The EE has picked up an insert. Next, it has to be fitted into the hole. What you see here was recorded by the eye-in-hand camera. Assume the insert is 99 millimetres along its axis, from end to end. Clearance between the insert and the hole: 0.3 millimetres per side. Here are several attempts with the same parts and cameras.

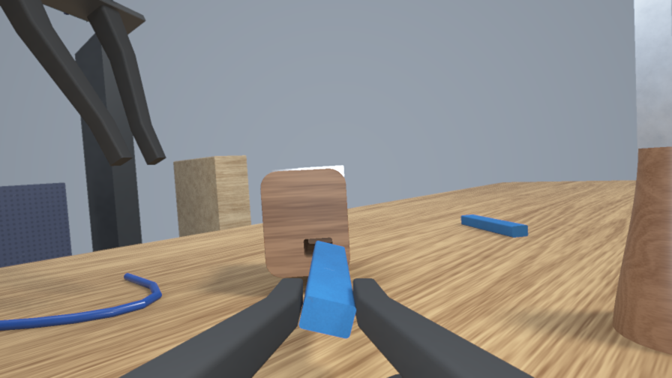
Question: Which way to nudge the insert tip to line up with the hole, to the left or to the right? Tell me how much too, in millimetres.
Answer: Left, 6 mm
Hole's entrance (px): (318, 247)
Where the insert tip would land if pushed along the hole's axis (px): (328, 247)
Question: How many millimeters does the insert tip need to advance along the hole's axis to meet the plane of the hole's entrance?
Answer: Hard to tell when looking along the axis: about 2 to 28 mm. A look from the side would help.

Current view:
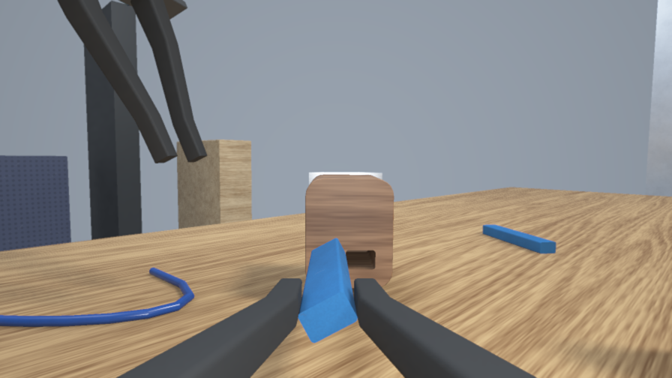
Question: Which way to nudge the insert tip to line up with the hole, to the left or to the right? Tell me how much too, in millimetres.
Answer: Right, 20 mm
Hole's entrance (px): (360, 259)
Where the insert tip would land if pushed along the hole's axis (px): (328, 249)
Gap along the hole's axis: 9 mm

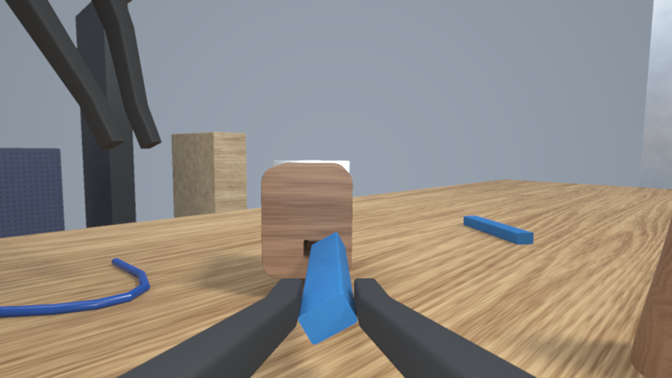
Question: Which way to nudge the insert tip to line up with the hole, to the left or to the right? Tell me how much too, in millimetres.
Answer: Left, 6 mm
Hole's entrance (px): (318, 249)
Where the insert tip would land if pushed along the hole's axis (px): (328, 245)
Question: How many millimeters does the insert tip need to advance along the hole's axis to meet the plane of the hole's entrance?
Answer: Hard to tell when looking along the axis: about 0 to 13 mm. A look from the side would help.

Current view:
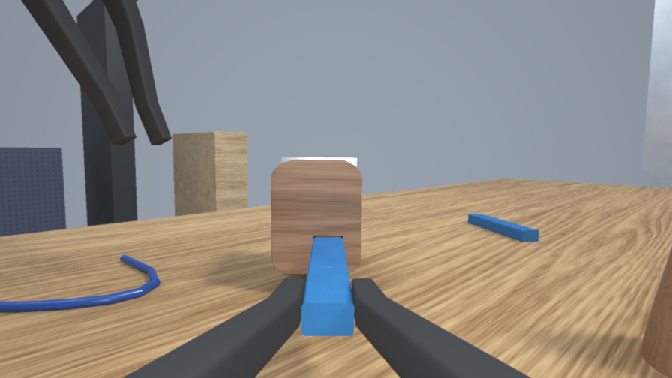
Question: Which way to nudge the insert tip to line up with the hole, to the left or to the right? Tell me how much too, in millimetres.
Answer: 0 mm
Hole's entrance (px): (328, 245)
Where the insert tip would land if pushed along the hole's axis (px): (328, 245)
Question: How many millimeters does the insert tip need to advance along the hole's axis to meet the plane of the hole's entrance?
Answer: Hard to tell when looking along the axis: about 0 to 15 mm. A look from the side would help.

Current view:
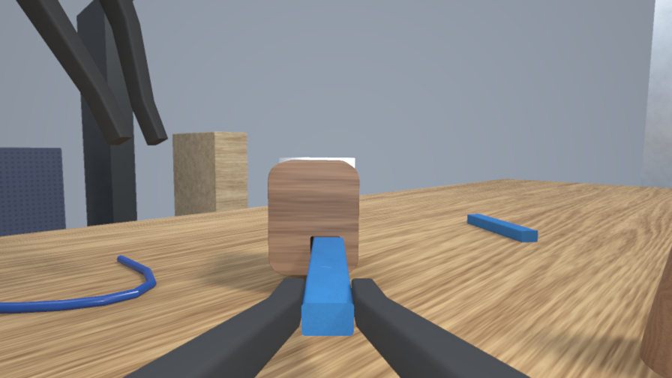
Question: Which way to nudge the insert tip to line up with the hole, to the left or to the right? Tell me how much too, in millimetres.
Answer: Left, 2 mm
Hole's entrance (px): (325, 245)
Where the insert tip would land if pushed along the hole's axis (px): (328, 245)
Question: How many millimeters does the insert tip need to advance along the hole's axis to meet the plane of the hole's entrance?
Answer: Hard to tell when looking along the axis: about 0 to 13 mm. A look from the side would help.

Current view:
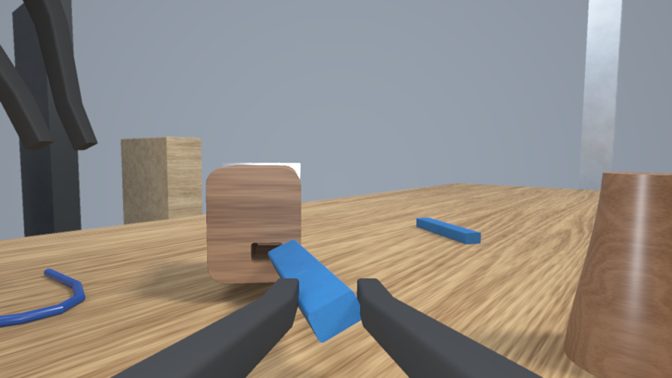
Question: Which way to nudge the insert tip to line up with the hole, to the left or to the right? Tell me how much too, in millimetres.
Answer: Left, 10 mm
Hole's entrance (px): (266, 252)
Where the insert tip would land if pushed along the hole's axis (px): (284, 252)
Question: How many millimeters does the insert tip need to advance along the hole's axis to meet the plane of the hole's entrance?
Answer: Hard to tell when looking along the axis: about 0 to 13 mm. A look from the side would help.

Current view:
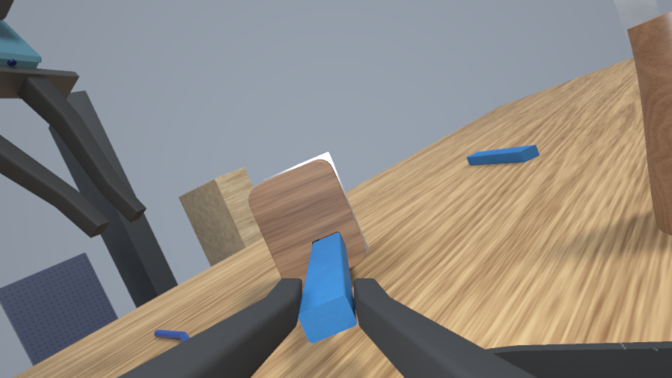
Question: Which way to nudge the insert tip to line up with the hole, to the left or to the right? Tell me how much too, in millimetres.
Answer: 0 mm
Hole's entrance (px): (328, 245)
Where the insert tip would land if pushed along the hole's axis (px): (329, 245)
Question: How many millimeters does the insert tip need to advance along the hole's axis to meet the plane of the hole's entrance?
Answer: Hard to tell when looking along the axis: about 0 to 13 mm. A look from the side would help.
